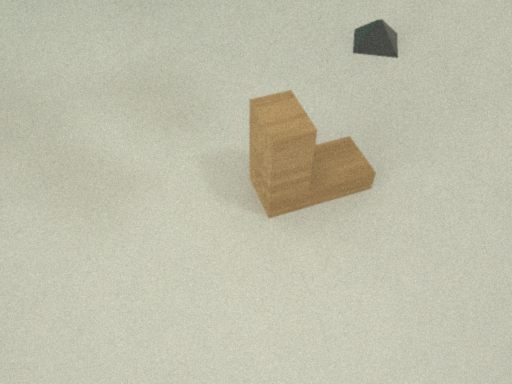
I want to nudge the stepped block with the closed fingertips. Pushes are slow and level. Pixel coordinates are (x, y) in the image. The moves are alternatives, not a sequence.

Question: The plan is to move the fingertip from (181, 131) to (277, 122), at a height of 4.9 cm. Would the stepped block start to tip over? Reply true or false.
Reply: false

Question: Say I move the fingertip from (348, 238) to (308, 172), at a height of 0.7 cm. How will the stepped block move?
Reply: It slides, and turns counterclockwise by about 35° (seen from above).

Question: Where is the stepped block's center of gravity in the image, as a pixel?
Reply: (295, 161)

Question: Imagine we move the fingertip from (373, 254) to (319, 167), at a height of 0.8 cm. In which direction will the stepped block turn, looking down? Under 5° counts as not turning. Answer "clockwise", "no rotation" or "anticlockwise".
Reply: anticlockwise

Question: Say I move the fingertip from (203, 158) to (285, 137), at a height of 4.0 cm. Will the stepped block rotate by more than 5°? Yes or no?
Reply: Yes

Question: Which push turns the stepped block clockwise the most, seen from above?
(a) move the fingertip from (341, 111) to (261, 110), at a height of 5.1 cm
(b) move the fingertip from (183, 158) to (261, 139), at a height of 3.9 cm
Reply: (b)

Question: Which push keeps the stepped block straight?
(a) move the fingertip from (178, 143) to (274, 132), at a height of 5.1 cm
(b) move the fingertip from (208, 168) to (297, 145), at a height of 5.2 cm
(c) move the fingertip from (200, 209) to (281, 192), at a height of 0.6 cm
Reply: (a)
